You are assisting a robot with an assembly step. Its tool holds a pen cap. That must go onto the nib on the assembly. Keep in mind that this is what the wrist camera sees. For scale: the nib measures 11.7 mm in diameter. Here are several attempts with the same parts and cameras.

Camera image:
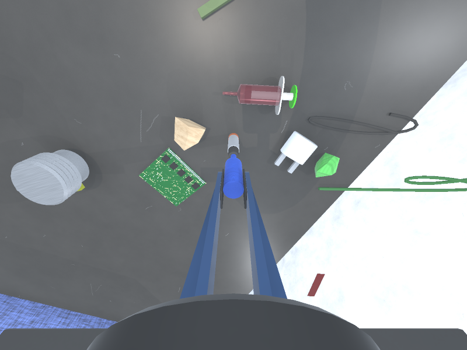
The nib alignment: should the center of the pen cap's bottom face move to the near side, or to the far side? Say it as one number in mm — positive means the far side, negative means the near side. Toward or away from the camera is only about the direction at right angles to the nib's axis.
0

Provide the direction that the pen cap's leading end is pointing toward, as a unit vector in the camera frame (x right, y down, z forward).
[0.00, -0.47, 0.88]

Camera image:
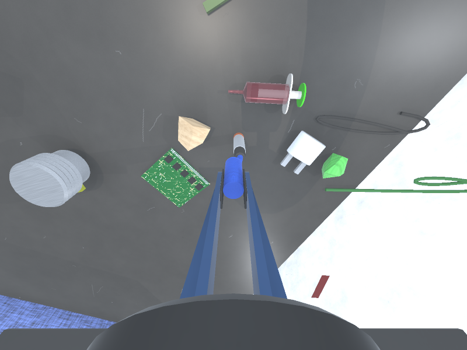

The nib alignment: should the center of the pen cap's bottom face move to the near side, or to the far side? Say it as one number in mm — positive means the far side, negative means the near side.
-1

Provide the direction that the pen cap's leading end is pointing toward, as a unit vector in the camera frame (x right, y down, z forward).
[0.00, -0.49, 0.87]

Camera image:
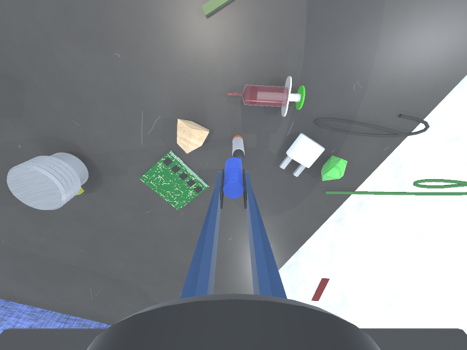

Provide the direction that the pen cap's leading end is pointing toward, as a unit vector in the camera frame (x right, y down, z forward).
[0.00, -0.47, 0.88]

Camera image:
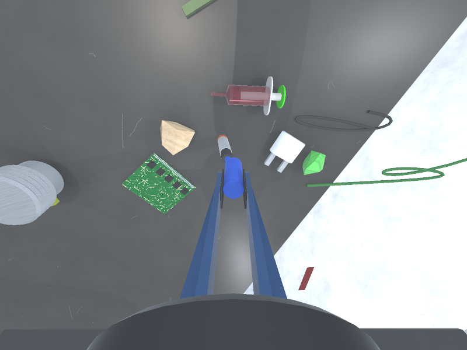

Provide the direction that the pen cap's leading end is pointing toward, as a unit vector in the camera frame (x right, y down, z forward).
[0.00, -0.47, 0.88]

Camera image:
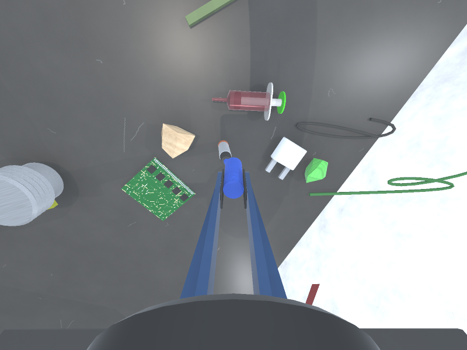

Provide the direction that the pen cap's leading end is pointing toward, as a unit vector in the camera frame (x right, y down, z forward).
[0.00, -0.47, 0.88]

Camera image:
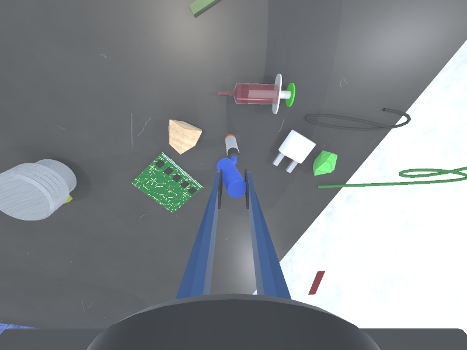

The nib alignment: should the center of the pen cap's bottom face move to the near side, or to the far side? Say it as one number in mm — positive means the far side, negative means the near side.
-1

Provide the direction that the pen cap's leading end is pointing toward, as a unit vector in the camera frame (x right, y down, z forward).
[-0.25, -0.43, 0.87]

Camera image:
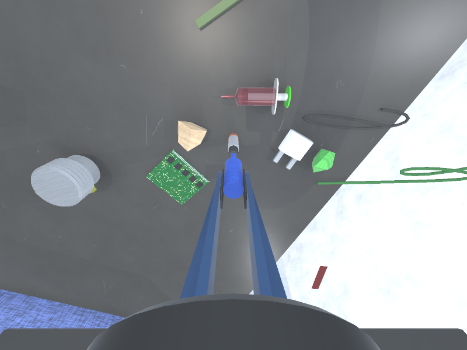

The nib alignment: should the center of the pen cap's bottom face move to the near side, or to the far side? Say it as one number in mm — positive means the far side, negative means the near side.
5

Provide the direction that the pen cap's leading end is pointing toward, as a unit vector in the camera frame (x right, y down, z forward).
[0.00, -0.47, 0.88]

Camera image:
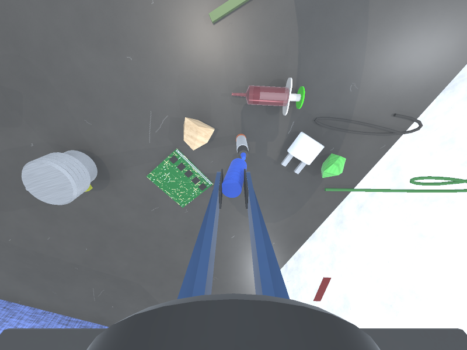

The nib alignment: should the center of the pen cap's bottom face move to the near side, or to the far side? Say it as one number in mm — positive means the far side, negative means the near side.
-1

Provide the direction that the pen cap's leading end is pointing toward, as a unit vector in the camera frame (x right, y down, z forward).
[0.15, -0.43, 0.89]
